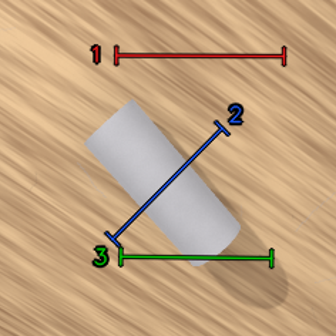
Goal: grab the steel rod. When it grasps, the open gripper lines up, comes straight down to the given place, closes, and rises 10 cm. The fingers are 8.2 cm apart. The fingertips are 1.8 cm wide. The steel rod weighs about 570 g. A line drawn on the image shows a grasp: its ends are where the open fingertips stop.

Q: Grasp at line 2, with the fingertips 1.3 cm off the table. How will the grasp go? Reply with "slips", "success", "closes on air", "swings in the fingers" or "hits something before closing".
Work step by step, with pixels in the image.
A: Open fingertips: (112, 239) and (222, 128)
Way in: clear.
The fingers overlap it by 2.1 cm from their tips.
Width at the pads: 3.4 cm
Once gripped, the pads press on it about 5° from head-on.
Weight: about 570 g
Center of mass: (163, 185), 0.1 cm horizontally from the middle of where it's gripped
The pads can hold that.
Answer: success
